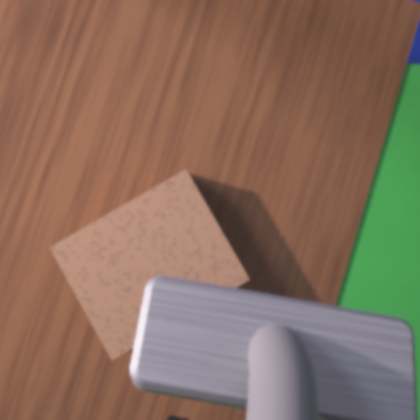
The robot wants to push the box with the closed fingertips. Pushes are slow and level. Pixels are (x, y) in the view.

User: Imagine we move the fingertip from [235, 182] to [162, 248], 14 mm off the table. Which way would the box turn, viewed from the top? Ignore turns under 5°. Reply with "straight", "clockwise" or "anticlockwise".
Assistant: straight
